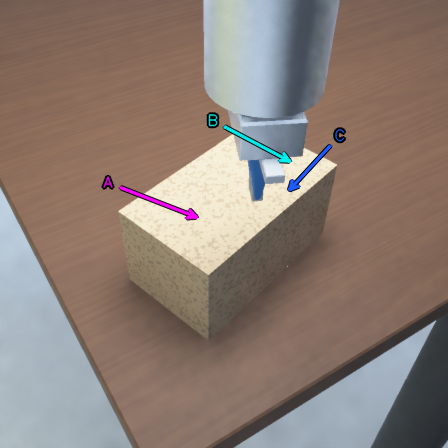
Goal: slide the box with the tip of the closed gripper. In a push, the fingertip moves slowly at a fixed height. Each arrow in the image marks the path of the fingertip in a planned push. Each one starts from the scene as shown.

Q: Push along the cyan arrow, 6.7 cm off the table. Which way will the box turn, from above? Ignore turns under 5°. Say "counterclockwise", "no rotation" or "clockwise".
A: clockwise

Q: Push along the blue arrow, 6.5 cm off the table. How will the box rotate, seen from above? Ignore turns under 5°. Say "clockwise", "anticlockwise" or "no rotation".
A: clockwise
